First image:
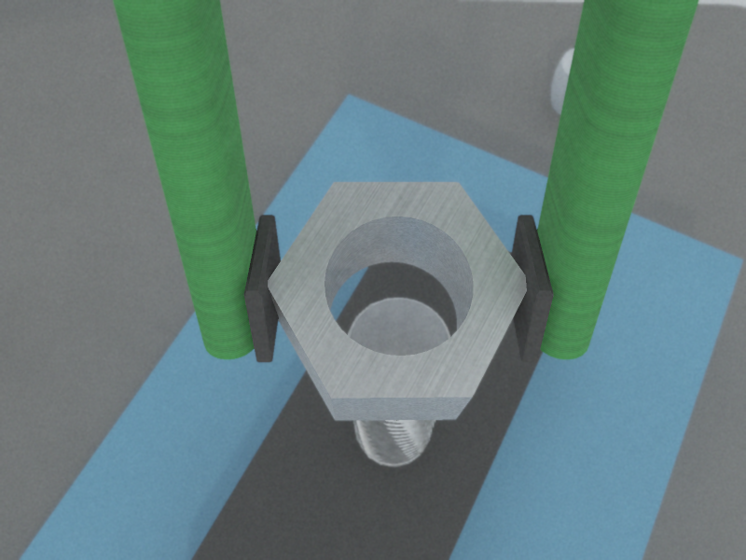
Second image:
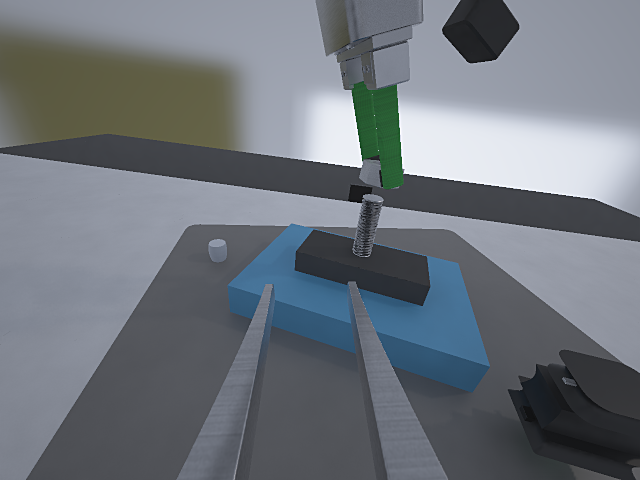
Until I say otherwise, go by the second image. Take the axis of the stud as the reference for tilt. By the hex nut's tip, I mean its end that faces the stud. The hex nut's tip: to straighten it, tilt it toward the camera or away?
Away, by 4°.
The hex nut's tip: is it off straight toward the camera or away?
Toward, by 4°.
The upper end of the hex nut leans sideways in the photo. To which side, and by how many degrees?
Right, 4°
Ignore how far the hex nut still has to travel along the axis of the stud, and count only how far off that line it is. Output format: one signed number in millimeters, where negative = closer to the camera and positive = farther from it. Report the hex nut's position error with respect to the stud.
-0.6
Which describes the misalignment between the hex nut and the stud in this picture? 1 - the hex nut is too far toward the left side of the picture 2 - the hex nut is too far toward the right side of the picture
2
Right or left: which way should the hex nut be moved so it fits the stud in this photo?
left
